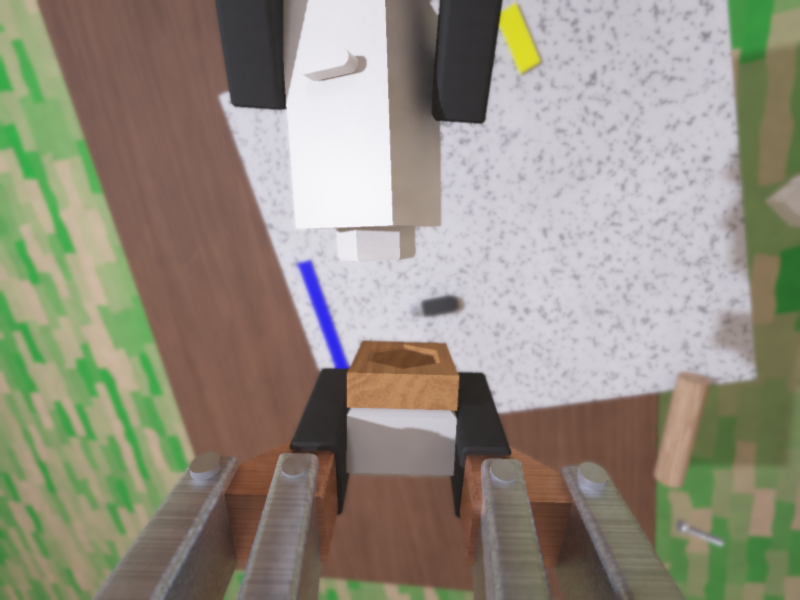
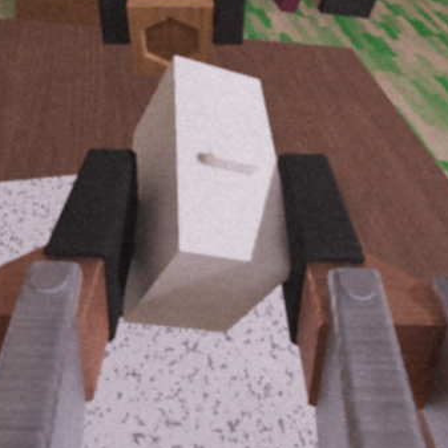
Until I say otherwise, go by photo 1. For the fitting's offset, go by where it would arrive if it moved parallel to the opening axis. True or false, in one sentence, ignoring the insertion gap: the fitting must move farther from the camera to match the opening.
True, it must move farther from the camera.
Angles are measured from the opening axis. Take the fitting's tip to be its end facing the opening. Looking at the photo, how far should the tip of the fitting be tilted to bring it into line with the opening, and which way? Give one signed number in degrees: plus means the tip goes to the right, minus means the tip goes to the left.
-3°
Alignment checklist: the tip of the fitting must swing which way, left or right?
left
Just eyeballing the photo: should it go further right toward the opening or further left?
It should go further right.
